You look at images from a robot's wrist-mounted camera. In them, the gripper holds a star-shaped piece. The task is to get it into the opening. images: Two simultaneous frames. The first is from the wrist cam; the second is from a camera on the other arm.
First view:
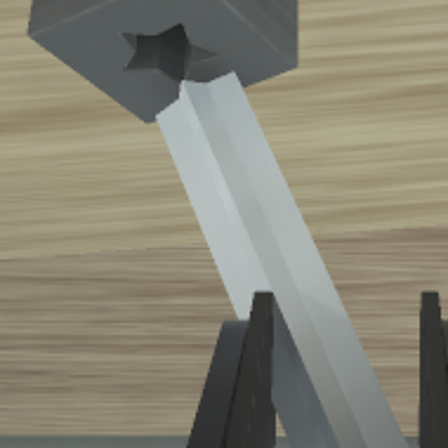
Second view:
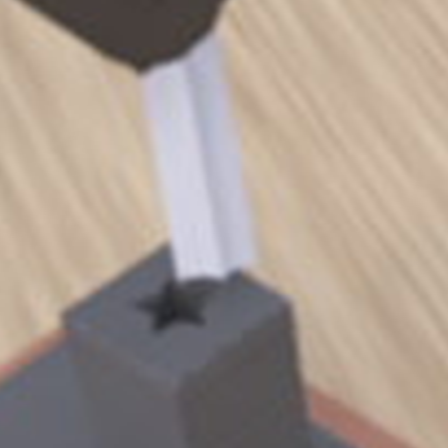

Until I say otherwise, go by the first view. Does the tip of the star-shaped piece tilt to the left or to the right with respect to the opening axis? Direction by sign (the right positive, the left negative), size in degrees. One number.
-22
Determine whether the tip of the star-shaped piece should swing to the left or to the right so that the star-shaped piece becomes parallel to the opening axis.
right
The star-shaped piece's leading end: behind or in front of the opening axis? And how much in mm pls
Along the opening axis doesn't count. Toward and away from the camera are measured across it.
6.2 mm behind
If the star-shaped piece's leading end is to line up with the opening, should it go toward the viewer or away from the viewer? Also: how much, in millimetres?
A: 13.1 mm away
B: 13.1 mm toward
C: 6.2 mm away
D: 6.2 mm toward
D
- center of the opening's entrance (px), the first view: (165, 54)
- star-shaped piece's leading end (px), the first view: (200, 99)
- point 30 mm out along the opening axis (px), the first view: (148, 282)
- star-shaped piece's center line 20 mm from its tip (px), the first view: (259, 233)
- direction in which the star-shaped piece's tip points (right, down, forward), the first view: [-0.41, -0.75, 0.52]
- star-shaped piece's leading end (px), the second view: (215, 267)
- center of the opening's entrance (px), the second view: (175, 304)
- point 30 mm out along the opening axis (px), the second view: (140, 129)
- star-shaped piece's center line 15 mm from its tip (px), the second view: (196, 164)
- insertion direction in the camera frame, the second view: [-0.02, 0.69, 0.72]
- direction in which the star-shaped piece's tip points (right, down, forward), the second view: [0.09, 0.90, 0.42]
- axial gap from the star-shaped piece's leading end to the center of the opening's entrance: 2.1 mm
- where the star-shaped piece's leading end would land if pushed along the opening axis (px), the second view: (217, 278)
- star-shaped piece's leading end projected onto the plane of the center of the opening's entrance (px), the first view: (201, 86)
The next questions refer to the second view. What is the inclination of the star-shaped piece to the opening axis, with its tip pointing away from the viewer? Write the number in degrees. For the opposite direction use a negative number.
-22
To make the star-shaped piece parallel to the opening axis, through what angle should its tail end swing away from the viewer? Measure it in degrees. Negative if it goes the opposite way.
-22
